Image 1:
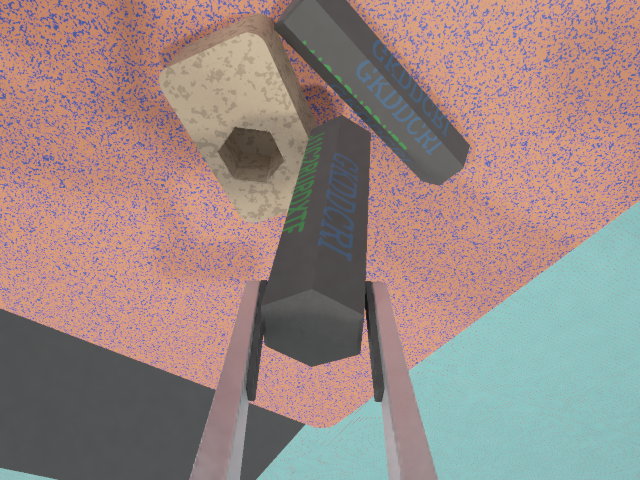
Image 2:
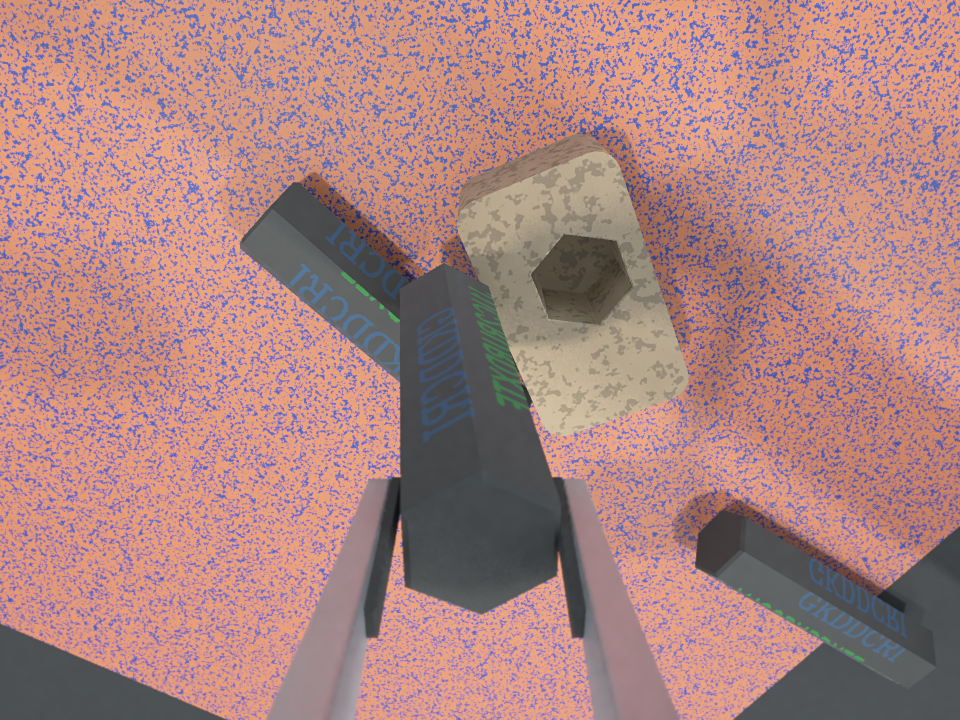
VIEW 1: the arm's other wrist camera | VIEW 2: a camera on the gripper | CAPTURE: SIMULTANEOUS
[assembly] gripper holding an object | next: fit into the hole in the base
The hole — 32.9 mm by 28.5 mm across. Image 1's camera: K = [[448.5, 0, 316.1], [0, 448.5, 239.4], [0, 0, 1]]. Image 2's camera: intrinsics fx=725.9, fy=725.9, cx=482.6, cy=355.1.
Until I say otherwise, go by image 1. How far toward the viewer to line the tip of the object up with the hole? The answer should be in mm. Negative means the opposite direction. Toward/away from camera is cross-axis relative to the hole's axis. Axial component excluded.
-13.5
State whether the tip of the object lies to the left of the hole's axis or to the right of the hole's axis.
right
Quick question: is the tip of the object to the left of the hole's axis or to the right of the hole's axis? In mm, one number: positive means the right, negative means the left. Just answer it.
+42.3
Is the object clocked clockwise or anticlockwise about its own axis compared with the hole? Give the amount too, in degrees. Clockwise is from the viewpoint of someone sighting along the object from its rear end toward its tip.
23° clockwise
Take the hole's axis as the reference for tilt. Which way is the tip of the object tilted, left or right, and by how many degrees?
Right, 6 degrees
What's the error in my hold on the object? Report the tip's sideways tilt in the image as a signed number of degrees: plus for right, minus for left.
6°
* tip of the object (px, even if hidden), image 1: (340, 145)
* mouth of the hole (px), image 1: (251, 156)
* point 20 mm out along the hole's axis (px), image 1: (245, 177)
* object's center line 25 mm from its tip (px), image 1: (336, 171)
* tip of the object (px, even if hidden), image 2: (444, 309)
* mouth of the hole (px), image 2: (581, 281)
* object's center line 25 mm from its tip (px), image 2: (449, 341)
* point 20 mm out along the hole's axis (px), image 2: (590, 303)
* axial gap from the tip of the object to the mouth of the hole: 3.7 mm
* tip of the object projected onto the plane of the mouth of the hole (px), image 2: (445, 305)
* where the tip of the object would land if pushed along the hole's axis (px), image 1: (340, 142)
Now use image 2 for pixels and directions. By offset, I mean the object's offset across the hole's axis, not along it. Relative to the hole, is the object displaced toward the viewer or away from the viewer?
Away from the viewer
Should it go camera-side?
Yes.
